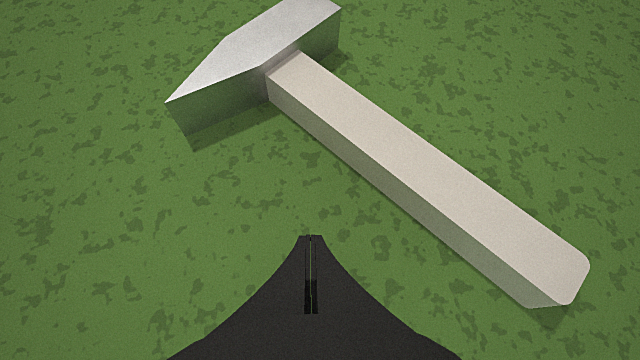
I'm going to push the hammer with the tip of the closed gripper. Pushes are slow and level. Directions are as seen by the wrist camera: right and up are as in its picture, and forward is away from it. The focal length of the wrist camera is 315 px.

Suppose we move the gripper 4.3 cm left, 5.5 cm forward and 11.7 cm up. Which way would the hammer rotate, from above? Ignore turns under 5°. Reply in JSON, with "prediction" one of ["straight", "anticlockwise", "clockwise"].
{"prediction": "clockwise"}
